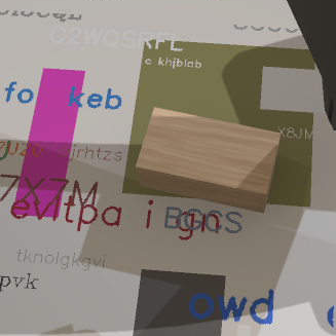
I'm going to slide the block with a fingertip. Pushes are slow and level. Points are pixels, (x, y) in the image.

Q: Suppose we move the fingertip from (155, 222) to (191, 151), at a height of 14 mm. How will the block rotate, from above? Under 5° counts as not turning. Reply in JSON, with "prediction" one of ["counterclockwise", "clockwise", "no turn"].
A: {"prediction": "clockwise"}
